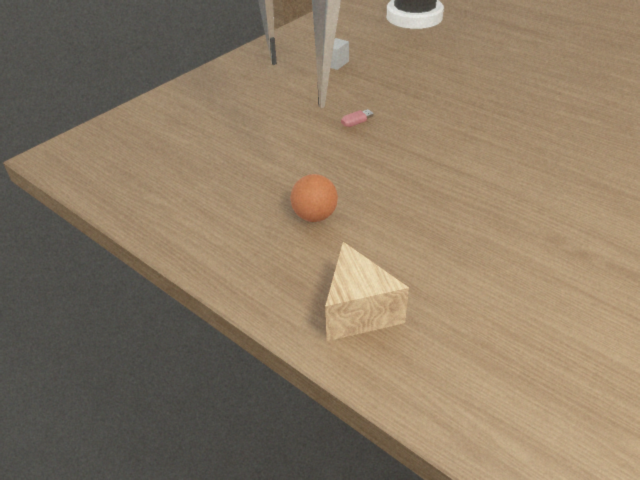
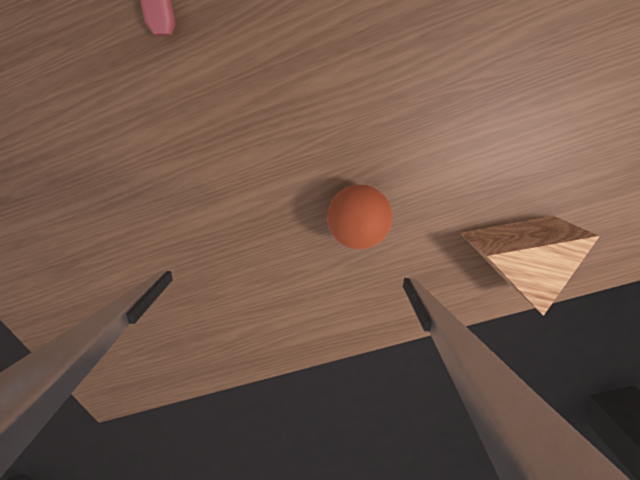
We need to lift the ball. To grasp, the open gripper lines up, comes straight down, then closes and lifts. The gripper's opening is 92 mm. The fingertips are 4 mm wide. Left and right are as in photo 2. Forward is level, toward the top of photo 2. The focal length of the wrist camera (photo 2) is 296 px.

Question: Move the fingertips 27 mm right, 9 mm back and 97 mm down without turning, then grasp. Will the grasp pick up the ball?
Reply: Yes
